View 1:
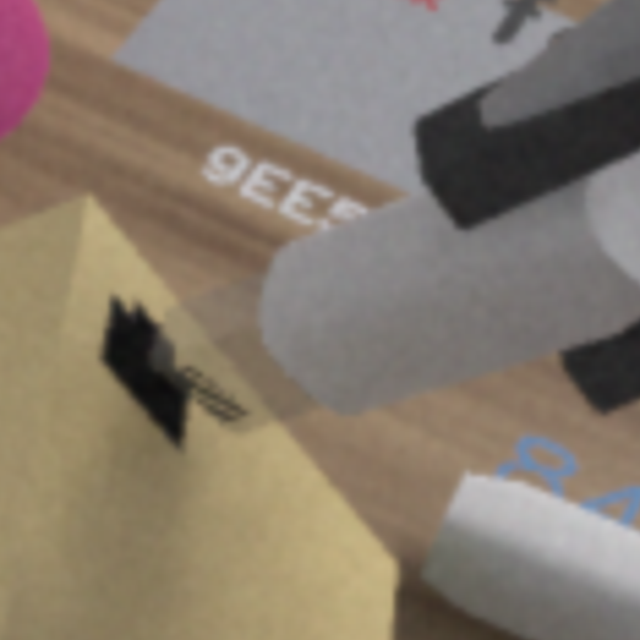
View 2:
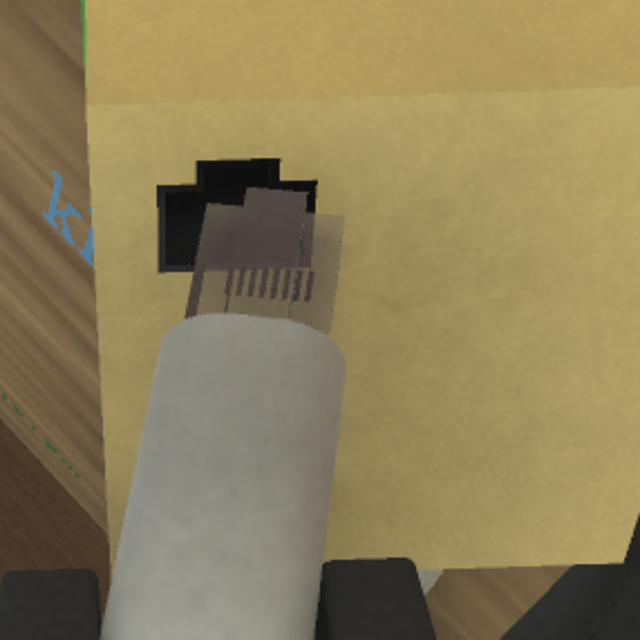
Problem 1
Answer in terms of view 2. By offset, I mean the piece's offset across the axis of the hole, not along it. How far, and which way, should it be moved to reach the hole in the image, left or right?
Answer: 3.2 mm left

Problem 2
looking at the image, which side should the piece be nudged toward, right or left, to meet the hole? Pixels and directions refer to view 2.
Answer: left

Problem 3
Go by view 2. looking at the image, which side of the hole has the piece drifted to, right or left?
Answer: right

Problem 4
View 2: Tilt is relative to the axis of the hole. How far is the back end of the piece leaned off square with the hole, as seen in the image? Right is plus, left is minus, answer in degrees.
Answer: -13.0°

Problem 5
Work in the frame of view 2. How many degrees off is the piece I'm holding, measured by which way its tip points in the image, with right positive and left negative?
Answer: 13.0°

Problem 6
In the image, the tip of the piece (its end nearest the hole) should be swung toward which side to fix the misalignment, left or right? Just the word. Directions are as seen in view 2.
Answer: left

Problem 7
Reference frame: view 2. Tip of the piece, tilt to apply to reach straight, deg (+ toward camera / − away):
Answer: -10.2°

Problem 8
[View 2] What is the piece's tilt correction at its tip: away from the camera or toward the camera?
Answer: The tip needs 10.2° away from the camera.

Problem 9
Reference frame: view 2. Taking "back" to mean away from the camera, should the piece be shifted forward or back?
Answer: back

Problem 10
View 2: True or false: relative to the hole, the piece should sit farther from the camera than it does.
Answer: True

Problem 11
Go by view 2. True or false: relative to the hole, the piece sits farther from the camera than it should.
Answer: False
